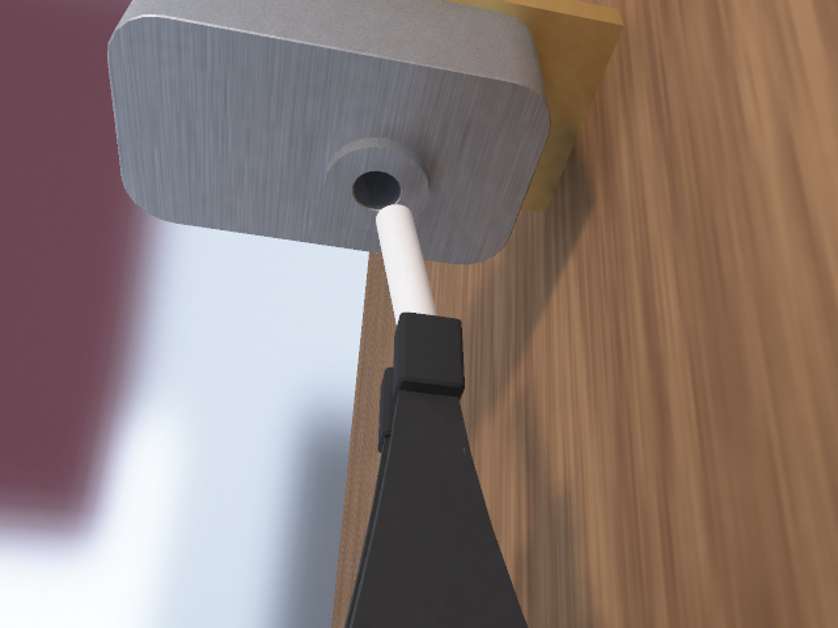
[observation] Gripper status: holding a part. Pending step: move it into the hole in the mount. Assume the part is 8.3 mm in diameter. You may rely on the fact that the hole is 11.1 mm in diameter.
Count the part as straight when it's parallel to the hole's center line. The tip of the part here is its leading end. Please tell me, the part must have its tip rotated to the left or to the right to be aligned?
To the right.
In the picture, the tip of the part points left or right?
left
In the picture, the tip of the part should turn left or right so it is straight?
right
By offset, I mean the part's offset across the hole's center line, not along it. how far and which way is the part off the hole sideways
4.2 mm right
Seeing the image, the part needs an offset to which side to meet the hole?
The left
